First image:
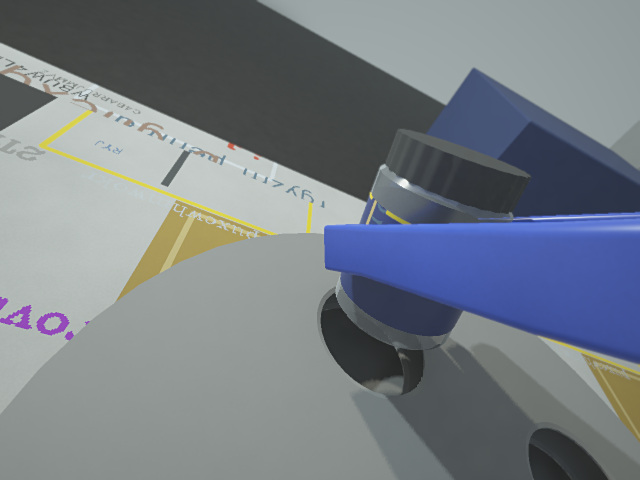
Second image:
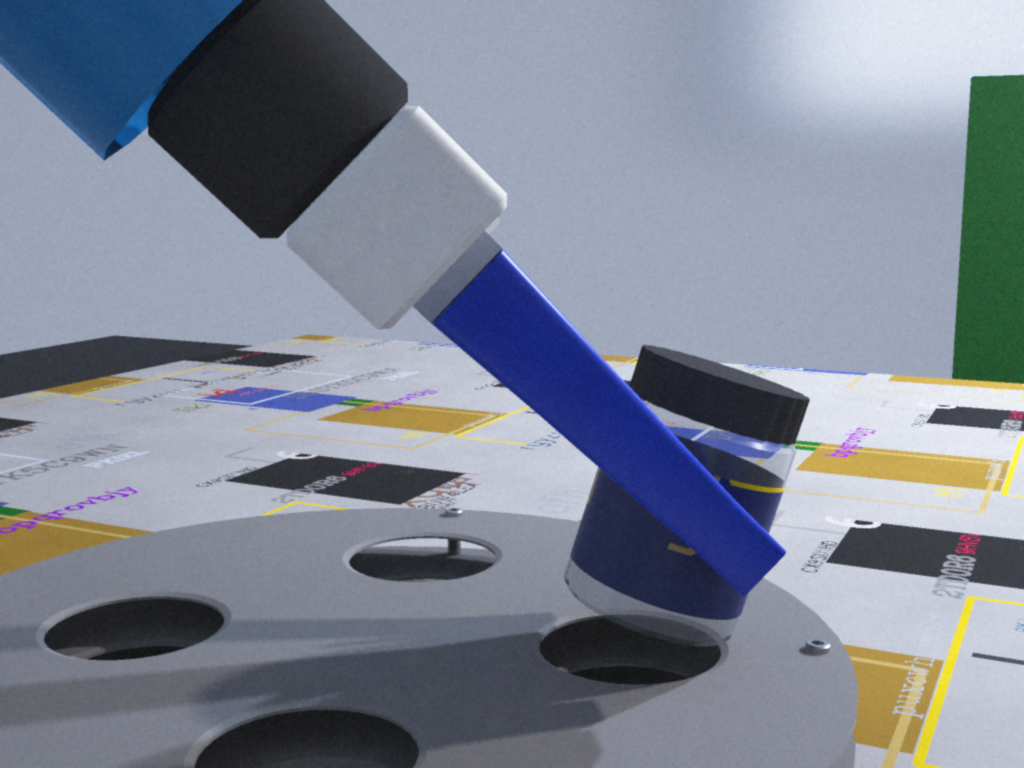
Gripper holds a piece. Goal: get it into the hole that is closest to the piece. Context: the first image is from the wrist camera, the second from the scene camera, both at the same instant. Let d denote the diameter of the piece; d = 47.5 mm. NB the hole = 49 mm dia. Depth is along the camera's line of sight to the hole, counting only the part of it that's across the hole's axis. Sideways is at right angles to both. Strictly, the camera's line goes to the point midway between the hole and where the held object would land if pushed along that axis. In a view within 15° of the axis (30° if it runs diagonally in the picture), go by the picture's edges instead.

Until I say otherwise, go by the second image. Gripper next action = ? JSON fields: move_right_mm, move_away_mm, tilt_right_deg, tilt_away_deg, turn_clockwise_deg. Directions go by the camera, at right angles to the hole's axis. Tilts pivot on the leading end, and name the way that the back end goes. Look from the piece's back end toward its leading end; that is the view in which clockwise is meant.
{"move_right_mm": -4.3, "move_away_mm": 2.4, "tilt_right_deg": -17, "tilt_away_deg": -4, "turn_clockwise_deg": 0}
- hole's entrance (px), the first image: (375, 335)
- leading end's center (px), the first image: (390, 310)
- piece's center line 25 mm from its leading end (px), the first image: (413, 258)
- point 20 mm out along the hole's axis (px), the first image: (402, 306)
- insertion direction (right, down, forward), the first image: [-0.44, 0.69, 0.57]
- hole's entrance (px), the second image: (629, 644)
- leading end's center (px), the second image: (646, 609)
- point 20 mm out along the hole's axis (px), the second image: (630, 573)
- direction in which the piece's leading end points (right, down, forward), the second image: [-0.29, 0.95, 0.14]
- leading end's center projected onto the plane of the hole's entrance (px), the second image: (645, 648)
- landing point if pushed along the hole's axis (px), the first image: (376, 325)
